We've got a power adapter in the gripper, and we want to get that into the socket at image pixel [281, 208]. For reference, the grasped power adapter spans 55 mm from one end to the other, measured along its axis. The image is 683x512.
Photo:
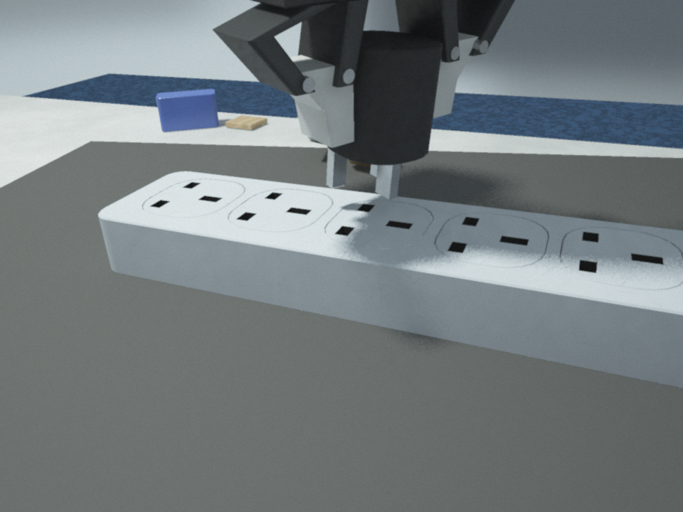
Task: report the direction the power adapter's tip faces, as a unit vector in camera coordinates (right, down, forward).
[-0.05, 0.87, 0.50]
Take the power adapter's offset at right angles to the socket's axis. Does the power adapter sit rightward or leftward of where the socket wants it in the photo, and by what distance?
Rightward, 36.1 mm
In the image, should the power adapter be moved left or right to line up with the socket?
Left
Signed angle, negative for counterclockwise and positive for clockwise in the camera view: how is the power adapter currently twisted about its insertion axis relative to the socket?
30°
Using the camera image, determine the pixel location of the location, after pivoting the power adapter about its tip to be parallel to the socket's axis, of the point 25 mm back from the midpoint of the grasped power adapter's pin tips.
(372, 124)
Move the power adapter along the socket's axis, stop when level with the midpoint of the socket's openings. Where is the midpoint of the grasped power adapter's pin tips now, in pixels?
(373, 206)
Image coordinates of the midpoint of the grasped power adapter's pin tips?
(373, 188)
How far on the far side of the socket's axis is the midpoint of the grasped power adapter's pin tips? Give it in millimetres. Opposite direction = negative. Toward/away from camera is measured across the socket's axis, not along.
-1.9
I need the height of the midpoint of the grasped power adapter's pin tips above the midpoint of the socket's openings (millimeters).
7.4
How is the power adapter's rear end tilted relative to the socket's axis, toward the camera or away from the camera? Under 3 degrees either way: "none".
none
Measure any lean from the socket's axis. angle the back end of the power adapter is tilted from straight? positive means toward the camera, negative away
+2°
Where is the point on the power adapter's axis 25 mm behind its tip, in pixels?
(378, 125)
